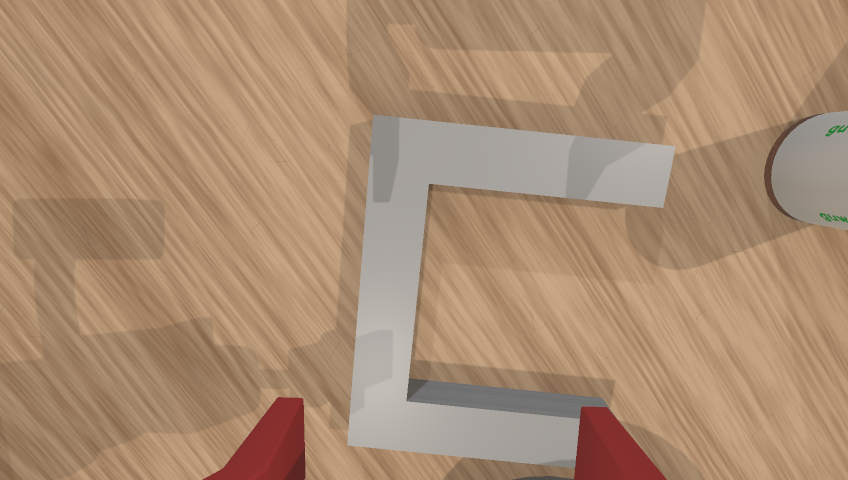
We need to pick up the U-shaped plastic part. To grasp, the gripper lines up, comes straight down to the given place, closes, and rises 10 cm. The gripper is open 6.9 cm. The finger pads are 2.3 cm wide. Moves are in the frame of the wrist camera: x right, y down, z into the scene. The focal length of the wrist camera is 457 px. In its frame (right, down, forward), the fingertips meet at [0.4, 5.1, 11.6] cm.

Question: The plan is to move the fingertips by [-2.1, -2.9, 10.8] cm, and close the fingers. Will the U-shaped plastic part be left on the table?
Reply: No
